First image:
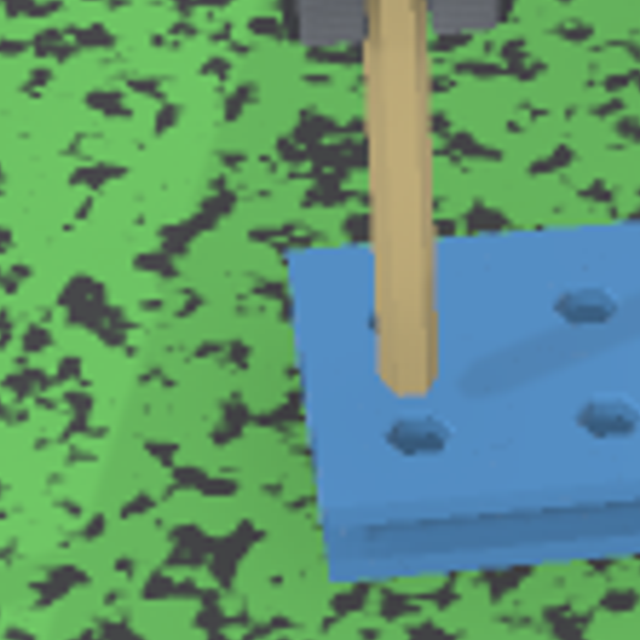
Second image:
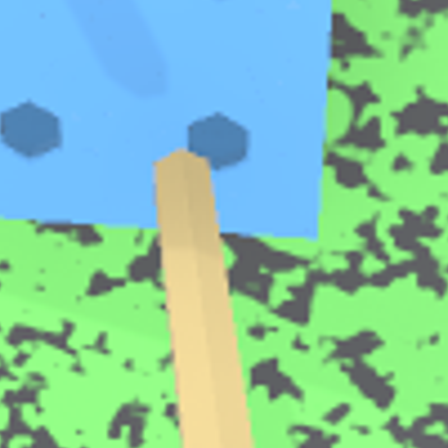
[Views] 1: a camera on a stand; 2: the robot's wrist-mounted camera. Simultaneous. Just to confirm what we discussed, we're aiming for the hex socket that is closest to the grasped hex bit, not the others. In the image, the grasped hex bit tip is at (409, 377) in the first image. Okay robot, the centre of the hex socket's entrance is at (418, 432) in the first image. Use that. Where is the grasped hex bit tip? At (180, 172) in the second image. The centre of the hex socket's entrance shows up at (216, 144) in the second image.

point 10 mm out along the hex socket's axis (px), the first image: (415, 367)
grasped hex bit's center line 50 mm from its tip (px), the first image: (397, 82)
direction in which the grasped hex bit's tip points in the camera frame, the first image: [-0.07, 0.55, 0.83]
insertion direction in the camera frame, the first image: [-0.04, 0.69, 0.72]
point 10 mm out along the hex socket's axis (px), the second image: (209, 192)
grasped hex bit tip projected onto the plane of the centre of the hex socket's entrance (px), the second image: (185, 145)
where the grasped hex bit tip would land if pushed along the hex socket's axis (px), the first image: (411, 414)
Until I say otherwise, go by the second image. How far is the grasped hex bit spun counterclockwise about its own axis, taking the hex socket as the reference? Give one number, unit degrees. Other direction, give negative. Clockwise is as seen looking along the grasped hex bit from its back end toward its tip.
1
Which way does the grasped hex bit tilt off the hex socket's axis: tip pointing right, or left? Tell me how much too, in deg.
left, 10 degrees
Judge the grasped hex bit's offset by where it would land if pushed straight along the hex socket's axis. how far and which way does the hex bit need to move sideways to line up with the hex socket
4 mm right
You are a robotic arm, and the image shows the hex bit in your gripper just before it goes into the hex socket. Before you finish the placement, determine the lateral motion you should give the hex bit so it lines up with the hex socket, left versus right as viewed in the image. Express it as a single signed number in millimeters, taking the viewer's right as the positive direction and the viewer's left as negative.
+4 mm
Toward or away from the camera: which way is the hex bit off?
Away from the camera
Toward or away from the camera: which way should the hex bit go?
Toward the camera
